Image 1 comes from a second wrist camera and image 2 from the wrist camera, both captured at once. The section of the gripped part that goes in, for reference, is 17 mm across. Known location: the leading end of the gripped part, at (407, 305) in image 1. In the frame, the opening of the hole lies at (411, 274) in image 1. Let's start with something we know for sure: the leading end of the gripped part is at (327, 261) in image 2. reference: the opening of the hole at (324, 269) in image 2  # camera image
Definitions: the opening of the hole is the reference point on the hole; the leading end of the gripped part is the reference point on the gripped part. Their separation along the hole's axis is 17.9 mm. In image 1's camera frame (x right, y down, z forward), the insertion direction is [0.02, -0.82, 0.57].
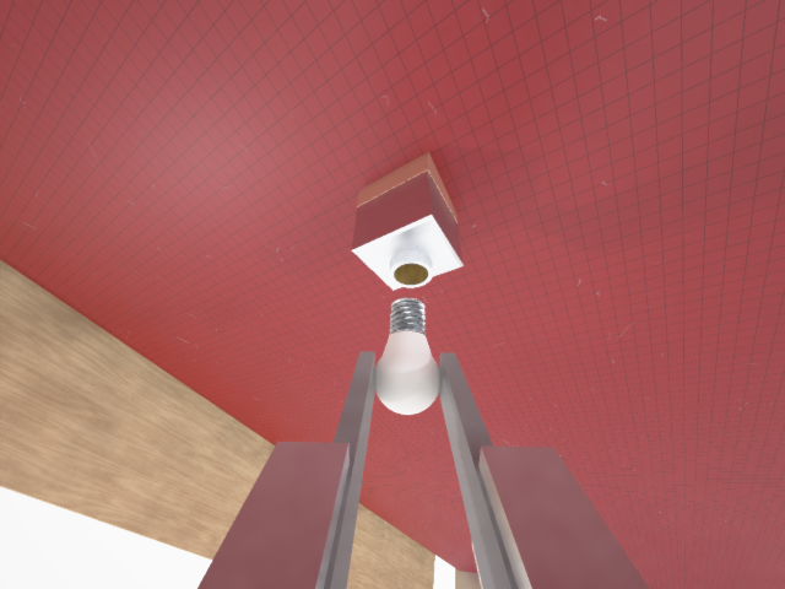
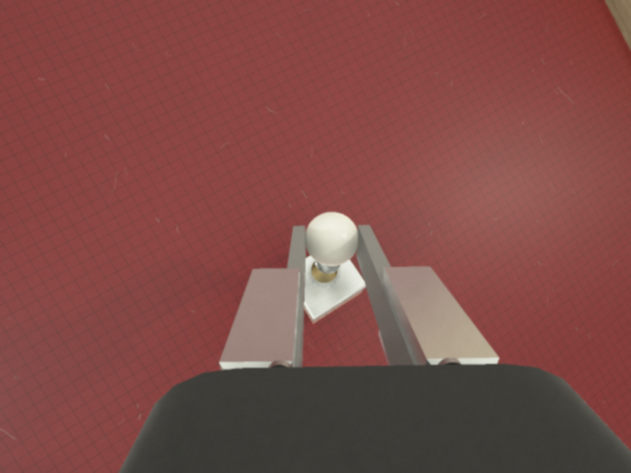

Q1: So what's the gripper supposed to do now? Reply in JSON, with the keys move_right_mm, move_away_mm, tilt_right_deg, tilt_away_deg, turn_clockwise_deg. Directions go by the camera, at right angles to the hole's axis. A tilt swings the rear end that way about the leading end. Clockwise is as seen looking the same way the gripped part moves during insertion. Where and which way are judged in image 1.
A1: {"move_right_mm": 1.8, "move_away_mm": -1.3, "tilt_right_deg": 1, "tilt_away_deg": -6, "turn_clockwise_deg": 0}
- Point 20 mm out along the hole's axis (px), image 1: (411, 307)
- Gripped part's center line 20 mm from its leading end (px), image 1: (407, 344)
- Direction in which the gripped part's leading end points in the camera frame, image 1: [0.04, -0.87, 0.48]
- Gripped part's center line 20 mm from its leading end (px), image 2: (329, 249)
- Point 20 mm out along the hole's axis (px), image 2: (325, 262)
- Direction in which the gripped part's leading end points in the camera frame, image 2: [-0.02, 0.41, 0.91]
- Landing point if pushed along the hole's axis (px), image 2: (326, 267)
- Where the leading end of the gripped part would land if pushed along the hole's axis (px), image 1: (407, 276)
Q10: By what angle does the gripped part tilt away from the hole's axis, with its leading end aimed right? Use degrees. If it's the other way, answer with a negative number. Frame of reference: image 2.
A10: -0.8
